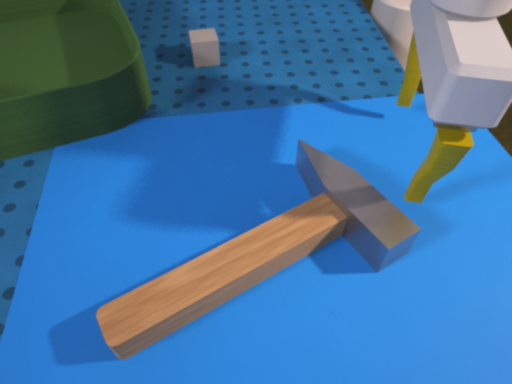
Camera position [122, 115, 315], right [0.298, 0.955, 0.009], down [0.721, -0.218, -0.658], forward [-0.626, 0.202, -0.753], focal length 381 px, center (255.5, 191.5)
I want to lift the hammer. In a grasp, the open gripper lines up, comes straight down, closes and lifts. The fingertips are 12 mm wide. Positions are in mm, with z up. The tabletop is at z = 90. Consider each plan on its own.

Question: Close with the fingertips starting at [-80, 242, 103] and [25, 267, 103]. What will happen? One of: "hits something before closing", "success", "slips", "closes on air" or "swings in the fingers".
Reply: closes on air

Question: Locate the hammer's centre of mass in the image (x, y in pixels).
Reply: [342, 211]

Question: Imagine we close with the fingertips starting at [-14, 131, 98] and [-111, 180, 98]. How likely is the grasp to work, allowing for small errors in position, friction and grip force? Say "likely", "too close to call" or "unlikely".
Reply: unlikely
